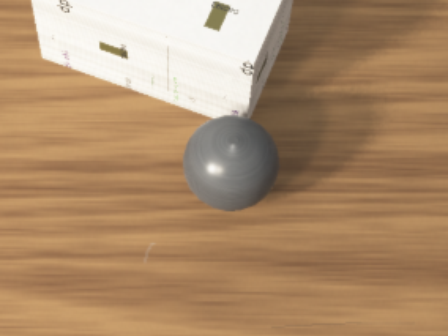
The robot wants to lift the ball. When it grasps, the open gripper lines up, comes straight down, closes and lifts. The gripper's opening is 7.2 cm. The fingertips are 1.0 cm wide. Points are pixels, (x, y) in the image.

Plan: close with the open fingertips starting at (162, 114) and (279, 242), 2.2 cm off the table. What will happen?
It's held firmly, and lifts cleanly.
